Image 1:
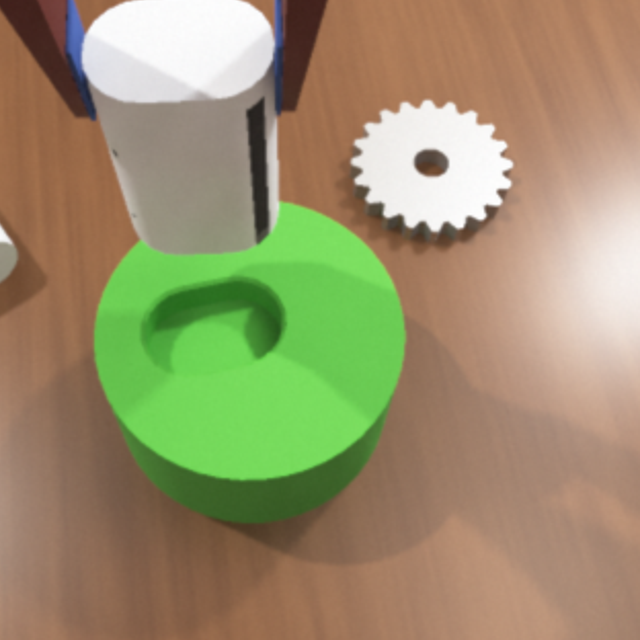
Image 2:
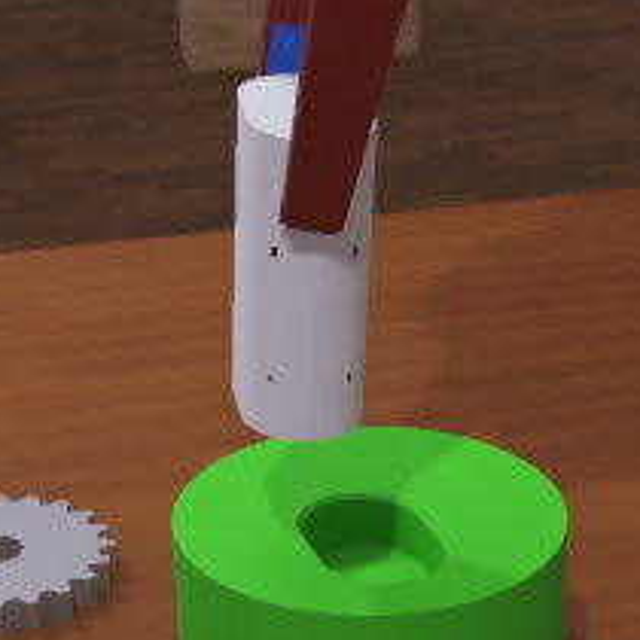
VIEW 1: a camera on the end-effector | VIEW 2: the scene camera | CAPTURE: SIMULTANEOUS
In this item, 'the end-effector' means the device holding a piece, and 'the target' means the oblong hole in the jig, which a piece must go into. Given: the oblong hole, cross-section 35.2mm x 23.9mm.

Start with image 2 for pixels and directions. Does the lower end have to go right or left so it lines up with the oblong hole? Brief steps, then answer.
Lower end at (296, 399), oblong hole at (372, 536)
Gap along the axis ≈ 30.6 mm
Pushed straight in, it lands at (300, 543)
Its miss has a component of 72.0 px left
Scale that way ≈ 5.19 px/mm
Offset = 72.0 / 5.19 = 13.9 mm
Final answer: Right
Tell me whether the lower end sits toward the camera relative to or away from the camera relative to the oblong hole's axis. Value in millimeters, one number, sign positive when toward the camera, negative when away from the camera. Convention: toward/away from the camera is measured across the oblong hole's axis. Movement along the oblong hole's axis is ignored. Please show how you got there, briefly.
Image 2: lower end at (296, 399), oblong hole at (372, 536)
Image 1: lower end at (205, 211), oblong hole at (213, 325)
Let g be the gap along the axis, d the offset away from image 2's camera, and s the offset to the right in image 2
s ≈ -13.9 mm
In image 2 it looks 25.5 mm out along the axis: 0.87 g + 0.49 d + 0.01 s = 25.5
In image 1 it looks 1.4 mm across the axis (right is positive): 0.96 d - 0.26 s = 1.4
Solving: g = 30.8 mm, d = -2.3 mm
Final answer: 2.3
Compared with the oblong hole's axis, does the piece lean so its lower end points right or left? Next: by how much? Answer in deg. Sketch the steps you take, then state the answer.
Lower end at (296, 399)
30 mm back along its center line: (301, 249)
If it were straight, that would be at (291, 248)
The difference has a component of 10.1 px right
At about 5.62 px/mm, that's 10.1 / 5.62 = 1.8 mm
Its upper end leans asin(1.8 / 30) = 3° that way, so its lower end points left
Final answer: Left, 3 degrees
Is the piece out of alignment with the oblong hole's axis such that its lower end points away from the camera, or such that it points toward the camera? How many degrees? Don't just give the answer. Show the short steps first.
If it were straight, the piece would be seen about 64° from end-on
It's seen about 64° from end-on
Its upper end leans 64 - 64 = 0°
Final answer: 0 degrees
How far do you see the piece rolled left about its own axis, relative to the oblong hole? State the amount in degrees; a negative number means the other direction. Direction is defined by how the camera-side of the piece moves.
11
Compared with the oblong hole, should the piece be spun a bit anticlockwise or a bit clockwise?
anticlockwise
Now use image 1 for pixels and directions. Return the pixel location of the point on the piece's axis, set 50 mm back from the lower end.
(181, 71)
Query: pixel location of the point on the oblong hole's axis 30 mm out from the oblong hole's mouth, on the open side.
(205, 265)
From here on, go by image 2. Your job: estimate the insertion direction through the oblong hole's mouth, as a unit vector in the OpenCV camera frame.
[-0.04, 0.85, 0.52]
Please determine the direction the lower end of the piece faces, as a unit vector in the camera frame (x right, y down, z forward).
[-0.10, 0.84, 0.53]
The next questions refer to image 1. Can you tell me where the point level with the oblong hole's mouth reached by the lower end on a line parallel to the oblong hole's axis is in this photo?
(212, 276)
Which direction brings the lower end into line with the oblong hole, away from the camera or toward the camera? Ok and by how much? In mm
Toward, 14.0 mm
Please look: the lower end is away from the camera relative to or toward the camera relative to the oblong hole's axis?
Away
